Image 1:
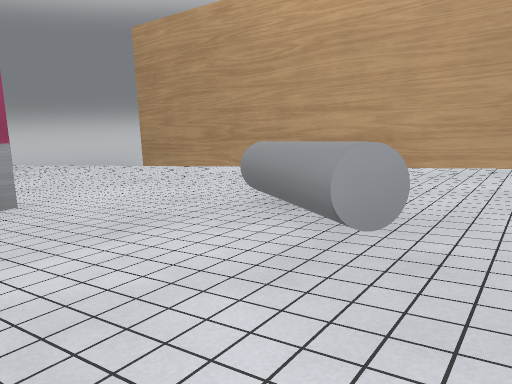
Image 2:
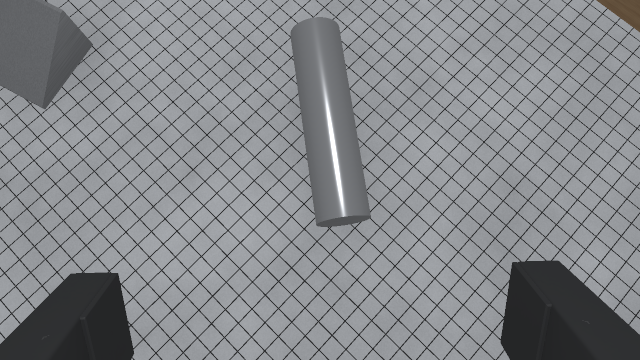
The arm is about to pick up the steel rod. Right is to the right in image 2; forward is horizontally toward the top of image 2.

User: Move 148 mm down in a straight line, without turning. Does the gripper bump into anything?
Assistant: Yes.
